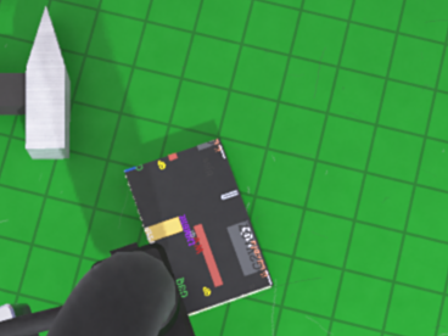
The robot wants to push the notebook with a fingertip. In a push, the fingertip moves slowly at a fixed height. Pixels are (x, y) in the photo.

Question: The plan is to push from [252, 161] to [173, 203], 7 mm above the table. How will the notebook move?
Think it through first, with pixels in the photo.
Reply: In the photo, it goes mostly left.
The center of mass is at [198, 228].
The push's line passes above the center of mass.
Pushing left, above the center of mass, turns it counterclockwise.
Answer: It slides, and turns counterclockwise by about 30° (seen from above).
